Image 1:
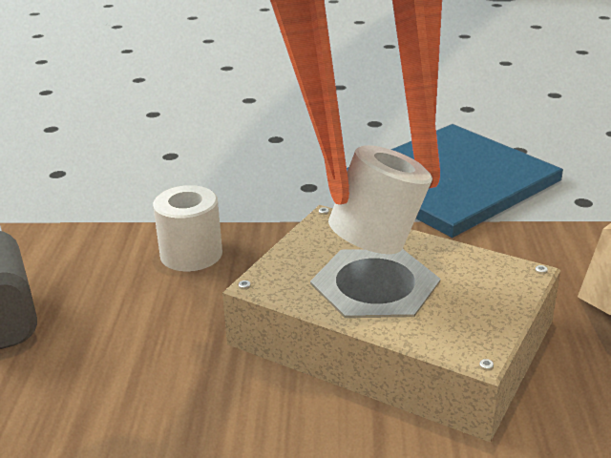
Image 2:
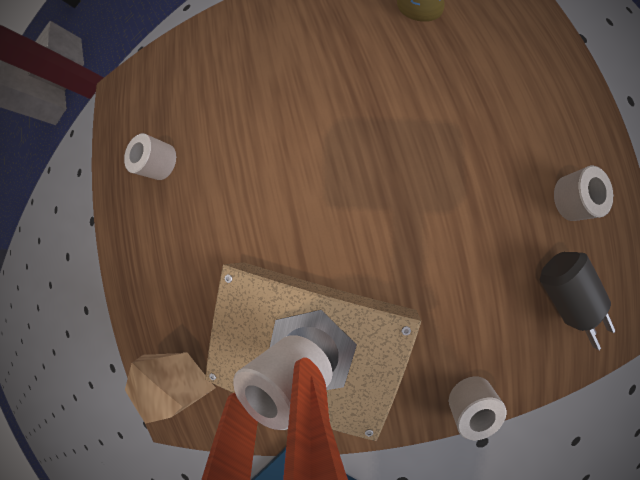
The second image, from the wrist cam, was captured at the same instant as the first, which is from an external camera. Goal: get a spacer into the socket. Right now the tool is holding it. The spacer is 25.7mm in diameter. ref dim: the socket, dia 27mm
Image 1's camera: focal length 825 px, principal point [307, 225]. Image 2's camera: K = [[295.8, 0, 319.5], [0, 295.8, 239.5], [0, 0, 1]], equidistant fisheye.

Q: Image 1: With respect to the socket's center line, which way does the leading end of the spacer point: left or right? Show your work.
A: Leading end at [365, 233]
20 mm back along its center line: [388, 178]
If it were straight, that would be at [366, 178]
The difference has a component of 21.3 px right
At about 3.2 px/mm, that's 21.3 / 3.2 = 6.7 mm
Its tail end leans asin(6.7 / 20) = 20° that way, so its leading end points left
So: Left
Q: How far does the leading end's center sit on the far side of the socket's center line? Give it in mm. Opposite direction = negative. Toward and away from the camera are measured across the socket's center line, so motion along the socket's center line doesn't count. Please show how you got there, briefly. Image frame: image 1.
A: Image 1: leading end at [365, 233], socket at [375, 280]
Image 2: leading end at [302, 364], socket at [309, 354]
Let g be the gap along the axis, d the offset away from image 1's camera, and s the offset to the right in image 1
s ≈ -3.5 mm
In image 1 it looks 15.0 mm out along the axis: 0.82 g + 0.58 d = 15.0
In image 2 it looks 0.2 mm across the axis (right is positive): 0.71 d - 0.71 s = 0.2
Solving: g = 20.6 mm, d = -3.2 mm
So: -3.2
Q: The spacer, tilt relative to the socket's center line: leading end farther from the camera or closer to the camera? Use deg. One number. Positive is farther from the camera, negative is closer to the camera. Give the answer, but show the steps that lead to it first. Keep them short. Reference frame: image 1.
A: If it were straight, the spacer would be seen about 58° from end-on
It's seen about 68° from end-on
Its tail end leans 68 - 58 = 10° farther from the camera, so its leading end points closer to the camera
So: -10
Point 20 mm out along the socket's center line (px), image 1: [376, 230]
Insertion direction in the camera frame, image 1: [0.02, 0.85, 0.52]
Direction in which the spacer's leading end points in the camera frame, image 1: [-0.32, 0.86, 0.39]
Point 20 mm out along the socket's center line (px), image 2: [296, 371]
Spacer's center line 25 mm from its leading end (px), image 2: [262, 400]
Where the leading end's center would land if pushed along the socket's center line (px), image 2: [315, 347]
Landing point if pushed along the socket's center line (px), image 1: [364, 285]
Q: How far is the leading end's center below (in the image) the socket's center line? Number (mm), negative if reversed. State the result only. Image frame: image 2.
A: -3.9
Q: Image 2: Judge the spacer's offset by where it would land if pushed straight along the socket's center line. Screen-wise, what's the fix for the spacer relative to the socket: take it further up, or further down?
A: Take it further down on the screen.
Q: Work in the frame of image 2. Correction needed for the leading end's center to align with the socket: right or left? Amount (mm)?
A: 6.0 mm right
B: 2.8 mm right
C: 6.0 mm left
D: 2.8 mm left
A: D
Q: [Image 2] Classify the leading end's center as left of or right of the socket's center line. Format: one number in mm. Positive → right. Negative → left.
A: 2.8
